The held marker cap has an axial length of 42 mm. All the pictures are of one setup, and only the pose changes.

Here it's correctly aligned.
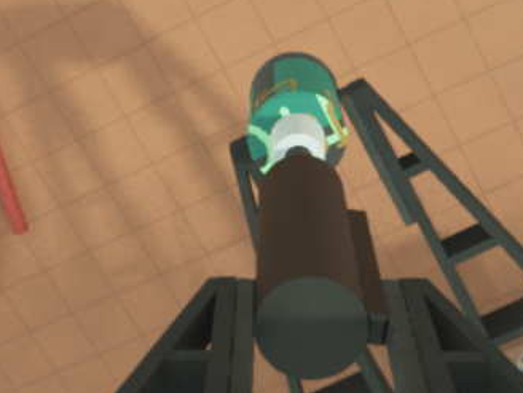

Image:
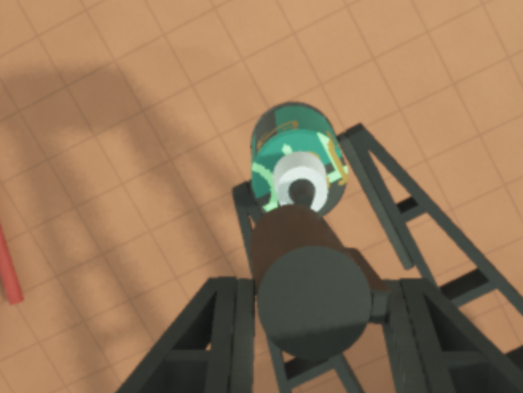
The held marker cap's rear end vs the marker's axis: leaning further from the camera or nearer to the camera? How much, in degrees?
Nearer, 8 degrees

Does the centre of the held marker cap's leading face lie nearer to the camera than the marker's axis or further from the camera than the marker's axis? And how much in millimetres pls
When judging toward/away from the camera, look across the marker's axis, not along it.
Further, 2.9 mm
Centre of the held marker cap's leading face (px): (291, 245)
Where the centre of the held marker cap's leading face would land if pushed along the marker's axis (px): (289, 221)
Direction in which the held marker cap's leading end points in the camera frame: [-0.02, -0.03, 1.00]
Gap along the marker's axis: 12.7 mm

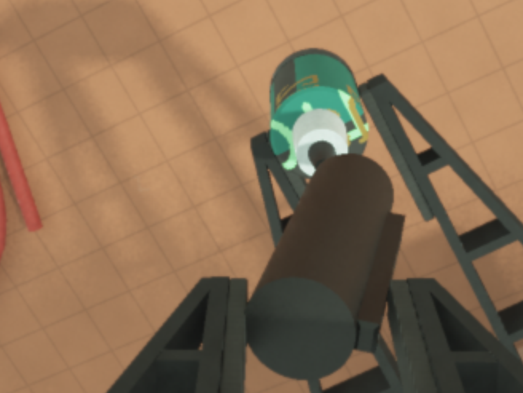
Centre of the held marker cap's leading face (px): (351, 193)
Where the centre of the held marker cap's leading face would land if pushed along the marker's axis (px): (346, 167)
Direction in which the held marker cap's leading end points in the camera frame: [0.23, -0.29, 0.93]
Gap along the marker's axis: 11.5 mm

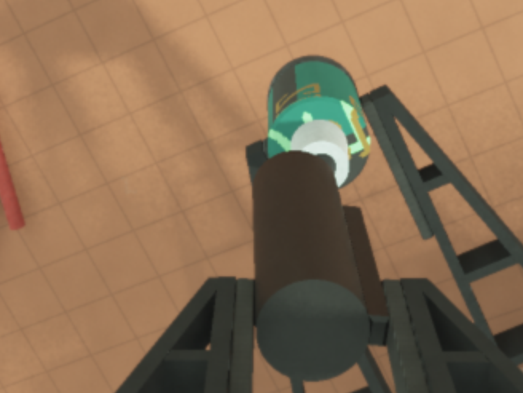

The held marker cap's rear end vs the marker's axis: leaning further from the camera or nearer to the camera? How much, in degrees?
Further, 1 degree
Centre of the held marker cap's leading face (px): (294, 189)
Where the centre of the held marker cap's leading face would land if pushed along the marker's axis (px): (294, 183)
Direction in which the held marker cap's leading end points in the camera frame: [-0.01, -0.31, 0.95]
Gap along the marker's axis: 2.8 mm

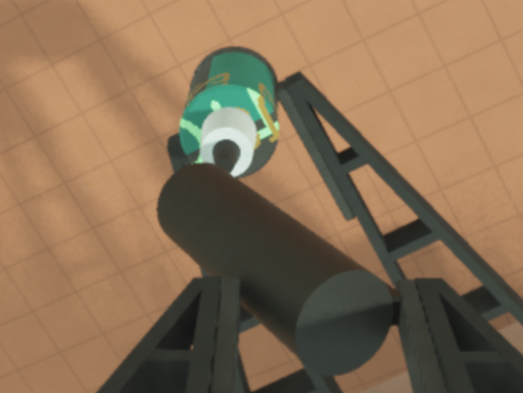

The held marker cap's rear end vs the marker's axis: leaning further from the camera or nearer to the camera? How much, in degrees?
Nearer, 5 degrees

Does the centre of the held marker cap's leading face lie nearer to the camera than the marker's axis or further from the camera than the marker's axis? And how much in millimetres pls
Further, 2.1 mm
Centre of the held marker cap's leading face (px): (196, 203)
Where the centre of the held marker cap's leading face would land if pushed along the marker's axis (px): (201, 175)
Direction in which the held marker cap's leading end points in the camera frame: [-0.44, -0.25, 0.86]
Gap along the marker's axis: 11.7 mm

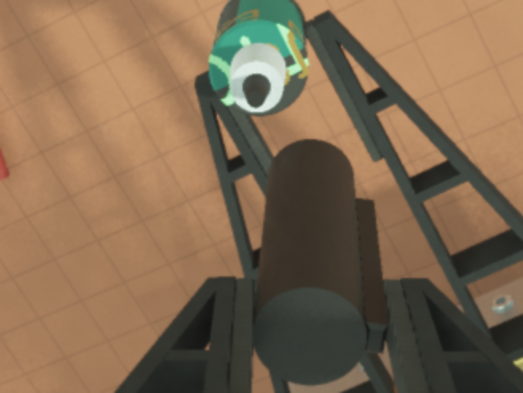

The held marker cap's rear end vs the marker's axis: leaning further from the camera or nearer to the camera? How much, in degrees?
Further, 3 degrees

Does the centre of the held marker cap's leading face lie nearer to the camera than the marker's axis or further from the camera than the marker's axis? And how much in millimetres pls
Further, 8.5 mm
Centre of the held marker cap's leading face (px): (310, 177)
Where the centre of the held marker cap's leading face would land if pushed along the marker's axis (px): (309, 151)
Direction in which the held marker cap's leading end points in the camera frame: [0.06, -0.37, 0.93]
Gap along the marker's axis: 11.0 mm

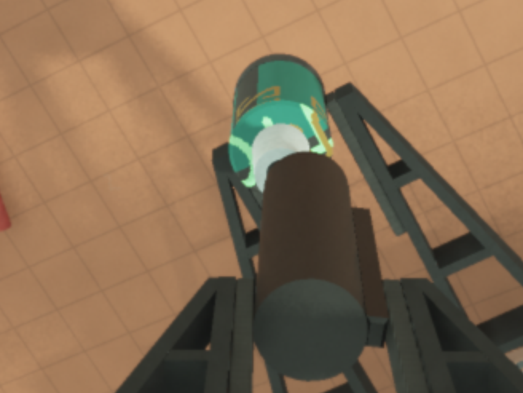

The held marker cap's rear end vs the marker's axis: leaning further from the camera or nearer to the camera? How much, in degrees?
Nearer, 1 degree
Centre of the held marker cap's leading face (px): (306, 190)
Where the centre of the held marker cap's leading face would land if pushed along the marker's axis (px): (306, 189)
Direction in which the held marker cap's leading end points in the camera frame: [0.04, -0.30, 0.95]
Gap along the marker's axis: 0.5 mm

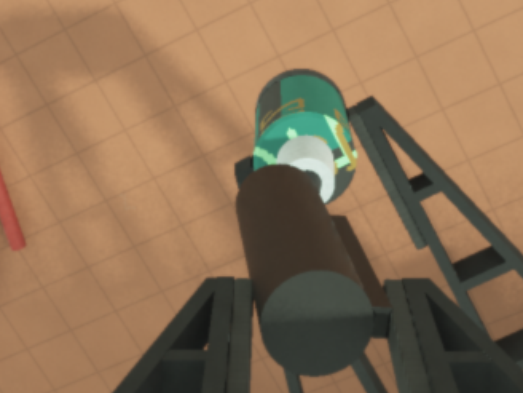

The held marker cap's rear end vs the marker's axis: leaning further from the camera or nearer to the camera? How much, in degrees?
Nearer, 3 degrees
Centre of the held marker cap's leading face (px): (277, 203)
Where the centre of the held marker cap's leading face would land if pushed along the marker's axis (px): (277, 200)
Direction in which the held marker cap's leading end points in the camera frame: [-0.08, -0.24, 0.97]
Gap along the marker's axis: 1.4 mm
